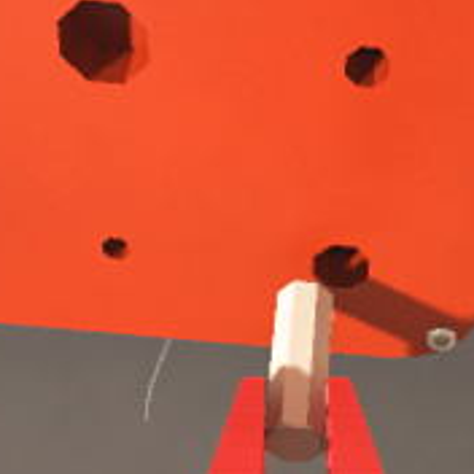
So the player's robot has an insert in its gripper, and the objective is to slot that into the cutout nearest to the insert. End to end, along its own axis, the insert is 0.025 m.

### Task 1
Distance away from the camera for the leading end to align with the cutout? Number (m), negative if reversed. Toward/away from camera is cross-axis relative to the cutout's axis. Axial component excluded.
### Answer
-0.0014
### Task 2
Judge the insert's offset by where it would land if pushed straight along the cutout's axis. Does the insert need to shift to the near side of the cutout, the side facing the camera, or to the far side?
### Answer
near
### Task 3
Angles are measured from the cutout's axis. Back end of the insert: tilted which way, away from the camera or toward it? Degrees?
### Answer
Away from the camera, 2°
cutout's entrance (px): (341, 269)
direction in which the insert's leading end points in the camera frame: [0.06, -0.76, 0.64]
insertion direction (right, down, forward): [0.06, -0.74, 0.67]
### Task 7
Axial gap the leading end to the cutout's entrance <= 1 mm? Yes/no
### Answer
no
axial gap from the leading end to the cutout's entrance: 0.0053 m
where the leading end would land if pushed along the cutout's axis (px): (307, 274)
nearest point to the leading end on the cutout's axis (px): (340, 294)
